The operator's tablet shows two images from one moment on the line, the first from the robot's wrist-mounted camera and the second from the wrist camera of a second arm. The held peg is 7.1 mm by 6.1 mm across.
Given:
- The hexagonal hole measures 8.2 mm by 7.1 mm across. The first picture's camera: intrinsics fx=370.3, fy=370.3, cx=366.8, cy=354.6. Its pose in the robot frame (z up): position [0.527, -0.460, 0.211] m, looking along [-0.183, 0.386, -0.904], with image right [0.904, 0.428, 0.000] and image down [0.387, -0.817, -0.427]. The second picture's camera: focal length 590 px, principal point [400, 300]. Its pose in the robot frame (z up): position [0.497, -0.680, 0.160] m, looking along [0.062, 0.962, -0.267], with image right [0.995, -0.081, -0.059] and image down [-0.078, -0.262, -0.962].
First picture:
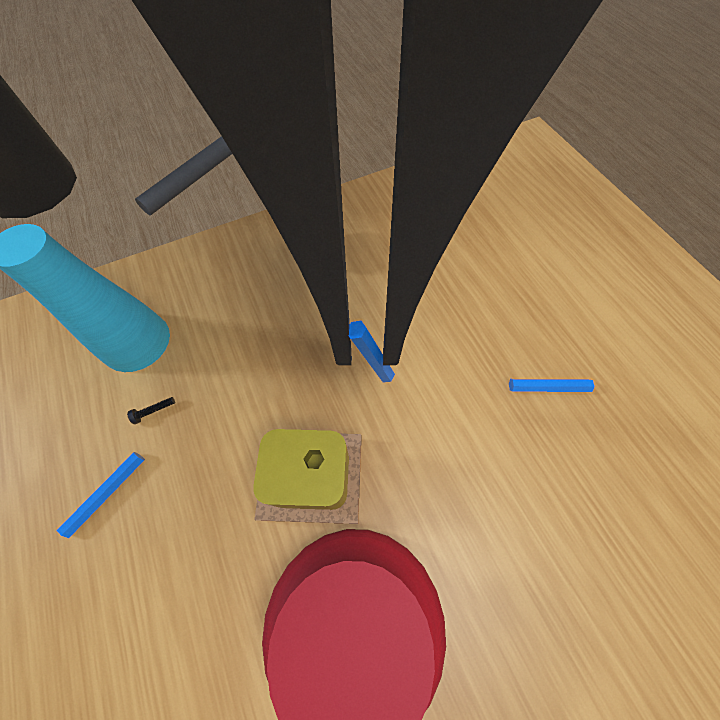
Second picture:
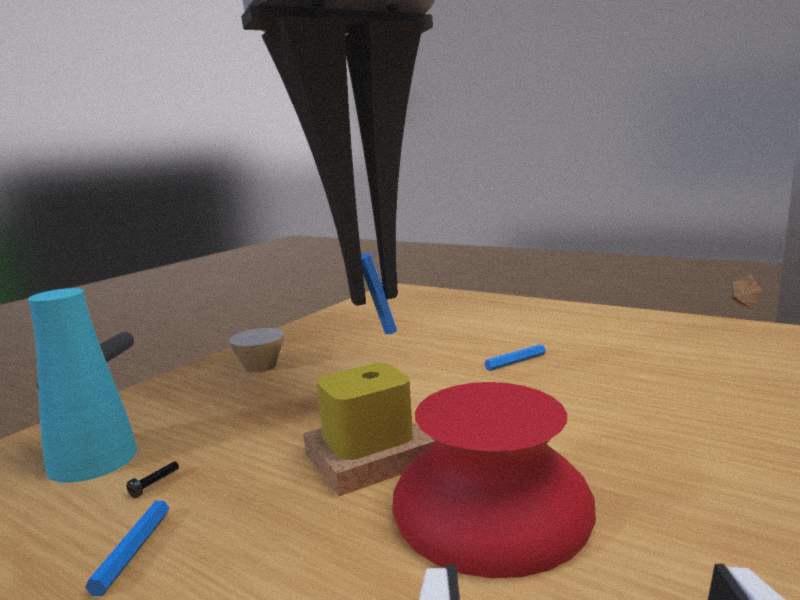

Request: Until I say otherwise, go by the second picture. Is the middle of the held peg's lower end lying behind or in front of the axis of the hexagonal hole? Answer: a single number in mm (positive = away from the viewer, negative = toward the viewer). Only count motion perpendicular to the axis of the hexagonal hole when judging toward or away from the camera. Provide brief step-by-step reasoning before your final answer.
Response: The second picture: leading end at [391, 331], hexagonal hole at [370, 375]
The first picture: leading end at [386, 375], hexagonal hole at [313, 459]
Let g be the gap along the axis, d the offset away from the second picture's camera, and s the offset to the right in the second picture
s ≈ 10.7 mm
In the second picture it looks 20.5 mm out along the axis: 0.92 g + 0.38 d - 0.01 s = 20.5
In the first picture it looks 43.6 mm across the axis (right is positive): 0.92 d + 0.4 s = 43.6
Solving: g = 4.7 mm, d = 42.7 mm
Answer: 42.7
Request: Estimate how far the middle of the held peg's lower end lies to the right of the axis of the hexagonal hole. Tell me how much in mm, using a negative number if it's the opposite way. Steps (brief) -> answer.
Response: Leading end at [391, 331], hexagonal hole at [370, 375]
Gap along the axis ≈ 4.6 mm
Pushed straight in, it lands at [391, 339]
Its miss has a component of 23.4 px to the right
Scale that way ≈ 2.18 px/mm
Offset = 23.4 / 2.18 = 10.7 mm
Answer: 10.7
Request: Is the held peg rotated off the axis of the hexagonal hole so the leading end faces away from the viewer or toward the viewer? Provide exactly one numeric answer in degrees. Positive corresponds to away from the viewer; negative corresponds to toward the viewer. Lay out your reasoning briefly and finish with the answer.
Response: If it were straight, the held peg would be seen about 72° from end-on
It's seen about 64° from end-on
Its upper end leans 72 - 64 = 8° toward the viewer, so its leading end points away from the viewer
Answer: 8
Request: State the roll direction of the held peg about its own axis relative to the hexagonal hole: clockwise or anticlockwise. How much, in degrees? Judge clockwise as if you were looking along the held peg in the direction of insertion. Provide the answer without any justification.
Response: 2° anticlockwise
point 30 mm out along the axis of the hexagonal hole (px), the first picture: [301, 442]
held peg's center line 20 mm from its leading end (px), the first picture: [373, 356]
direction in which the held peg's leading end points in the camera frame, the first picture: [0.28, 0.40, 0.87]
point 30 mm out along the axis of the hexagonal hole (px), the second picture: [365, 307]
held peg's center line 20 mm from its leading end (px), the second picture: [378, 295]
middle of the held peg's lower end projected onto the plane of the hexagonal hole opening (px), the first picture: [386, 379]
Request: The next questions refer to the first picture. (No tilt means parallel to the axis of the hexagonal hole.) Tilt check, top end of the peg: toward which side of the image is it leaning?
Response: Left
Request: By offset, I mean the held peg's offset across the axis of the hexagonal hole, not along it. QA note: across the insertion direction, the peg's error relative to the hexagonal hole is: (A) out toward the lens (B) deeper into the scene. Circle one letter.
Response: B
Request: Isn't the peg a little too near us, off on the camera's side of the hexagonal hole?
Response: No
